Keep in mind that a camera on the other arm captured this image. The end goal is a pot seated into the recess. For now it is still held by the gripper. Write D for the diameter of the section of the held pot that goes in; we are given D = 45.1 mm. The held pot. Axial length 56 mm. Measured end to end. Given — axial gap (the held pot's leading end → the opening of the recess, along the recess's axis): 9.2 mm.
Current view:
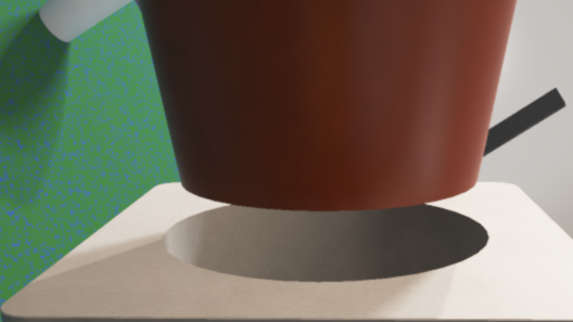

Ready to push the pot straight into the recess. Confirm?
Yes. It's lined up and straight, so slide it straight in.
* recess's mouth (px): (325,229)
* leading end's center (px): (329,176)
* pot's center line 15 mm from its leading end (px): (328,75)
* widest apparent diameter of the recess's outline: 325 px
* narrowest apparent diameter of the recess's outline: 86 px
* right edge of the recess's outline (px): (485,228)
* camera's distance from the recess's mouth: 11.8 cm
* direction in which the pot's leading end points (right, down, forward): [0.01, 0.94, 0.34]
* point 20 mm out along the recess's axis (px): (324,103)
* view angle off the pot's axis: 79 degrees
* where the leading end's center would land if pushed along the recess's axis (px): (329,233)
